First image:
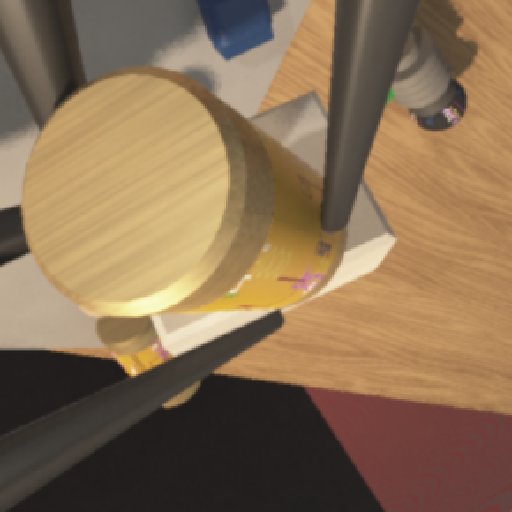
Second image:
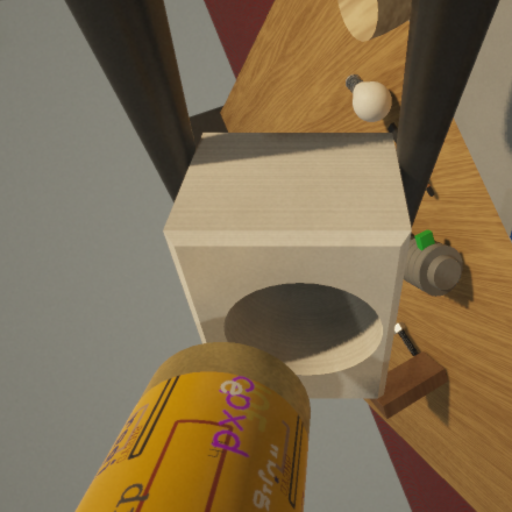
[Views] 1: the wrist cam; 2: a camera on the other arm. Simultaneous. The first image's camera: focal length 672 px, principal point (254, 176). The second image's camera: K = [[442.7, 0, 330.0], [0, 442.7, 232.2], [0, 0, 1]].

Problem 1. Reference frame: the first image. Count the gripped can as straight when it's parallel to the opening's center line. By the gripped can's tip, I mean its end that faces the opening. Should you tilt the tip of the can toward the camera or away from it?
toward
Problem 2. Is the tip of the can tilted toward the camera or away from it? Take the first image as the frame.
away
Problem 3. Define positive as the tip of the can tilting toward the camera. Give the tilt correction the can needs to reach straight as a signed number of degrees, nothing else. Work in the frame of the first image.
9
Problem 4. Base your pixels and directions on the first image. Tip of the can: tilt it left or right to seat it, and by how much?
Left by 19°
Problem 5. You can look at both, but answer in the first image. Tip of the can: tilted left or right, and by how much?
Right by 19°
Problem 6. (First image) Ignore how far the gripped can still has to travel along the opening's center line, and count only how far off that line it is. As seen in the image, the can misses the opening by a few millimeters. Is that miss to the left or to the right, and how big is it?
To the right, 10 mm
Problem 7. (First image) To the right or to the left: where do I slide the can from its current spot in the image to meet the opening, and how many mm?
To the left, 10 mm
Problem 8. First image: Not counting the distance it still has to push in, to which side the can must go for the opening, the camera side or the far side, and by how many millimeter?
To the far side, 14 mm.
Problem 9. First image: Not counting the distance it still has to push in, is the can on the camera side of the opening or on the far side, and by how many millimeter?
On the camera side, 14 mm.
